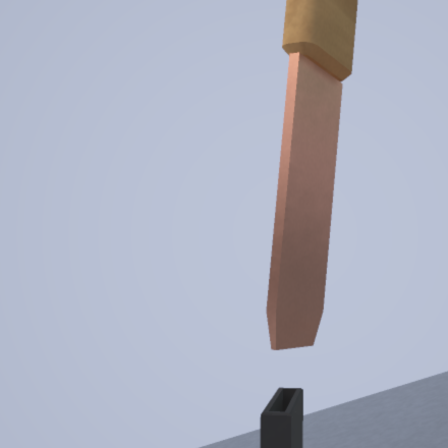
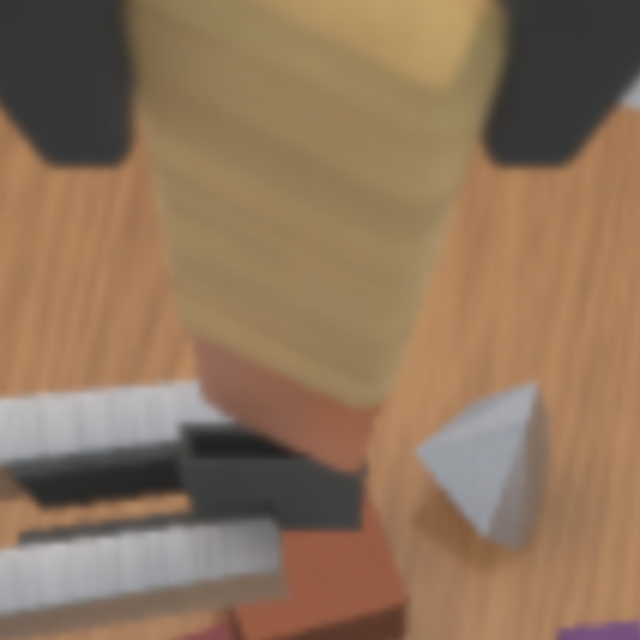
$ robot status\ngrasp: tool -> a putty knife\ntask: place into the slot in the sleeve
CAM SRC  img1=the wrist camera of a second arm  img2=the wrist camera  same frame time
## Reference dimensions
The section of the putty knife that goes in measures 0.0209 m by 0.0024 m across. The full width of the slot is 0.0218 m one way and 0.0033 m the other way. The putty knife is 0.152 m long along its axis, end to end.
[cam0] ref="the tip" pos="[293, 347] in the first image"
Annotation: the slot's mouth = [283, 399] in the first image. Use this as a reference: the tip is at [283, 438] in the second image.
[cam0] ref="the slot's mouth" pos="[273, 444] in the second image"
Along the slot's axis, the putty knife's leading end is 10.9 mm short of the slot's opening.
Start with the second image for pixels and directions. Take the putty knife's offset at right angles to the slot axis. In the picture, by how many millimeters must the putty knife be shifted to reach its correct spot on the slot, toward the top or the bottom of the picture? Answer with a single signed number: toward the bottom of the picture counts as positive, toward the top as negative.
-2 mm

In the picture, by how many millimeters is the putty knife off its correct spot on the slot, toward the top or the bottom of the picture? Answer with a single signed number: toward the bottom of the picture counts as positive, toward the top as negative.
+2 mm

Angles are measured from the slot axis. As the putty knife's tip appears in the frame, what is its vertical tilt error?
Tip tilted up

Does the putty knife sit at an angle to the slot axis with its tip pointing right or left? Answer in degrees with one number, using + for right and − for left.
-1

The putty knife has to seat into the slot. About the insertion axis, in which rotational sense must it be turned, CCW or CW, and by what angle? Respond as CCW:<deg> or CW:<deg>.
CCW:24

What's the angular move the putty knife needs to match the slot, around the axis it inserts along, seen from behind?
24 degrees counterclockwise
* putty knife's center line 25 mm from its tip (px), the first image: [303, 234]
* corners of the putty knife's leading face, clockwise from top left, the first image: [271, 349], [308, 345], [313, 345], [276, 350]
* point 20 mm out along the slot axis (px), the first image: [284, 306]
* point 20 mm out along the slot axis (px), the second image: [270, 404]
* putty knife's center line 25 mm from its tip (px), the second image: [285, 402]
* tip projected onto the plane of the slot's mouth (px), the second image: [284, 458]
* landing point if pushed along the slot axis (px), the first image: [293, 397]
